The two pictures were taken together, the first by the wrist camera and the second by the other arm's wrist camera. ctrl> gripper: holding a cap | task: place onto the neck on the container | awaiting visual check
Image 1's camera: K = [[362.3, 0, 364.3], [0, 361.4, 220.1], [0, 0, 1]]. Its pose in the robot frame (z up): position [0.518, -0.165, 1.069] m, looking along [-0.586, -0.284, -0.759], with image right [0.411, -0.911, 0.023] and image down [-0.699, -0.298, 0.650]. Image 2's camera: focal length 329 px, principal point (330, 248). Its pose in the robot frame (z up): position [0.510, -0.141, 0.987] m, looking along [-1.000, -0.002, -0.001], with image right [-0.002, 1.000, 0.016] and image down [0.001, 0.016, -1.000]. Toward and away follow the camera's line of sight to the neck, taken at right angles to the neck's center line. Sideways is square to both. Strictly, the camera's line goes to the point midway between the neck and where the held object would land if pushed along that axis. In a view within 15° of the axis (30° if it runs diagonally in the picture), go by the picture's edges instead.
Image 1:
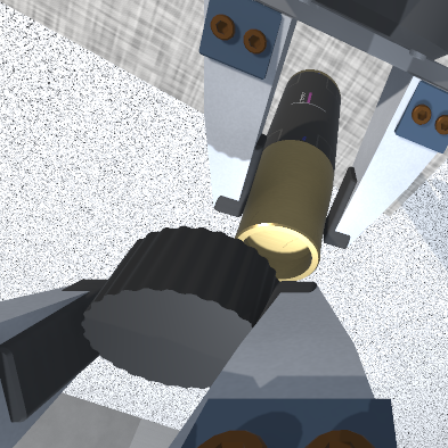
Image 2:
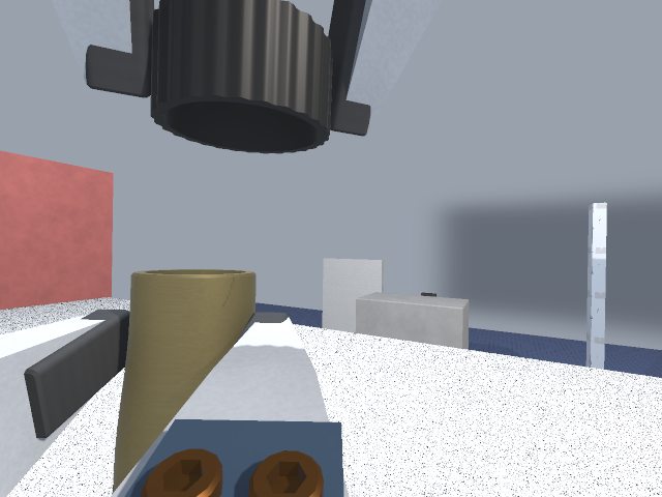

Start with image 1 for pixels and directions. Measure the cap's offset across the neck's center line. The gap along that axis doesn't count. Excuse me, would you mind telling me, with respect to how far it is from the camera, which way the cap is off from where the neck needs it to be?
Too near the camera
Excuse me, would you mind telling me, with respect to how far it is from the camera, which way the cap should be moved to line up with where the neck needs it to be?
Farther from the camera
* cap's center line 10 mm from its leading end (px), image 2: (247, 83)
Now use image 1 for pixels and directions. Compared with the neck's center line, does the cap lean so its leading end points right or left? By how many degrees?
right, 1.2°
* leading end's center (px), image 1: (206, 282)
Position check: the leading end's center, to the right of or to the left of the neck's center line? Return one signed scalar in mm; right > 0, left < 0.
-16
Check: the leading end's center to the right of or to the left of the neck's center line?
left
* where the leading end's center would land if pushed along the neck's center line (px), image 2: (242, 277)
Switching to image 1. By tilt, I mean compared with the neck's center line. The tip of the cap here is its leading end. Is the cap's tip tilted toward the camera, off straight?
No.
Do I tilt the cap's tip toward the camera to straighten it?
Yes.
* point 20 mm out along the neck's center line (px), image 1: (265, 304)
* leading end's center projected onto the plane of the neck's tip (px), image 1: (237, 202)
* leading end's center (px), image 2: (246, 131)
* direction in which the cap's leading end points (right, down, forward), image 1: [-0.01, -0.62, 0.78]
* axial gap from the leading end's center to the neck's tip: 31 mm
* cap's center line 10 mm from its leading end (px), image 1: (191, 316)
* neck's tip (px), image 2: (197, 271)
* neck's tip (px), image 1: (276, 256)
